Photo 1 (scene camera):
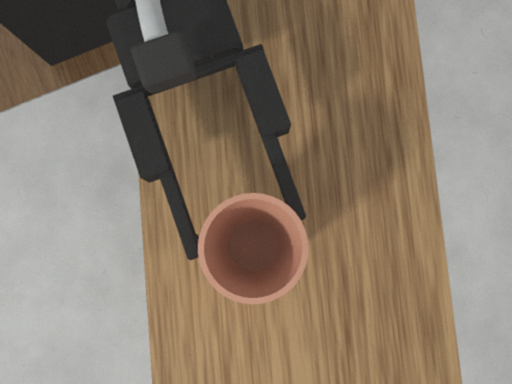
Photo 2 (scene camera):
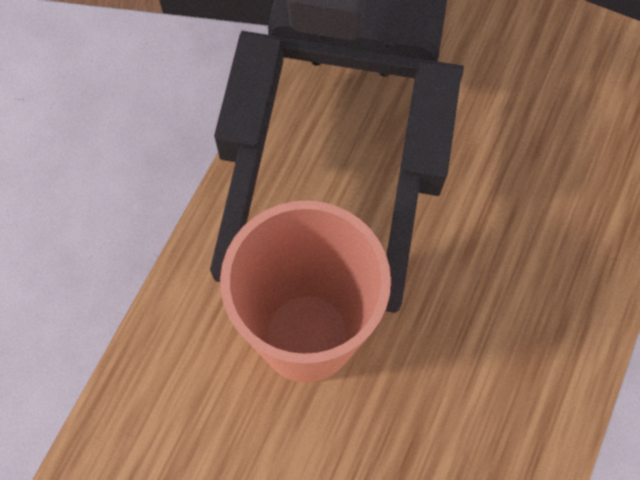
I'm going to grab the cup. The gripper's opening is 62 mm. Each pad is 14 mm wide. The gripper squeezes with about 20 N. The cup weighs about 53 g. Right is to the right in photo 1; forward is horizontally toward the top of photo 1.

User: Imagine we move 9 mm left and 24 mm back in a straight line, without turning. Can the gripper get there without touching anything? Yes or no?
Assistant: No
